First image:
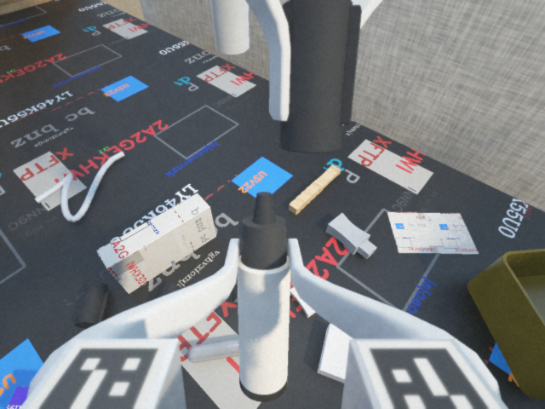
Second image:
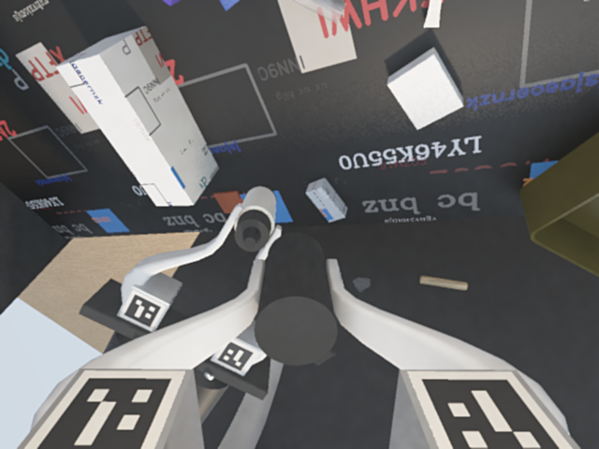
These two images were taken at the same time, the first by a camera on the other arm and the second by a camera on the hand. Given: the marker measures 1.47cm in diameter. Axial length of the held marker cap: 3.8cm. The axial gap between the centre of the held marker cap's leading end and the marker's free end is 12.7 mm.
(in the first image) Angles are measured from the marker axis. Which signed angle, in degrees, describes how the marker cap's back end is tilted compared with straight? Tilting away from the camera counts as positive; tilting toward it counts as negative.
-4°
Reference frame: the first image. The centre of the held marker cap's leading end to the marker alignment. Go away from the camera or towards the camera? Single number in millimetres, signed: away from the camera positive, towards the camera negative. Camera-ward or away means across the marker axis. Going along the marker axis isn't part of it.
-9
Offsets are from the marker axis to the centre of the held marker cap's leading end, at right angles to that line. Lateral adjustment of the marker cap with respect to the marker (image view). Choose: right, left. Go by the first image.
Left
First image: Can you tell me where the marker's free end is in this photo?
(264, 193)
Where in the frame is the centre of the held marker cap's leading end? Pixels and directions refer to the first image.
(309, 147)
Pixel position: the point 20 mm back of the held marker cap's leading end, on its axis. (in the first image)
(313, 77)
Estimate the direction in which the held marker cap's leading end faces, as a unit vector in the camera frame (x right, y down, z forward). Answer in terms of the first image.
[0.00, 0.94, 0.35]
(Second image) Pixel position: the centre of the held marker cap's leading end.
(295, 258)
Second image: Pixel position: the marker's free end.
(249, 243)
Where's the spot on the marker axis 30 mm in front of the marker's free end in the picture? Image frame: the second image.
(240, 280)
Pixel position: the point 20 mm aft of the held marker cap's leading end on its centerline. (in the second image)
(295, 290)
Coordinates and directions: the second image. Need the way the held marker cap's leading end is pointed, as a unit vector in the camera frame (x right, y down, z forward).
[0.01, -0.35, 0.94]
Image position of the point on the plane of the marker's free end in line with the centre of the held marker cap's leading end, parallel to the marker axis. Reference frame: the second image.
(294, 244)
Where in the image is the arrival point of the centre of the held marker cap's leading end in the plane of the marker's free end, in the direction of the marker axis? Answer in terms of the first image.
(307, 187)
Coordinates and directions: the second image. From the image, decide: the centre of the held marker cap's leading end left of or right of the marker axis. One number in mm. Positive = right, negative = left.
16
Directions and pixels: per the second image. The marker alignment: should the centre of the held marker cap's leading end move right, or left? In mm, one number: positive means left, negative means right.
16
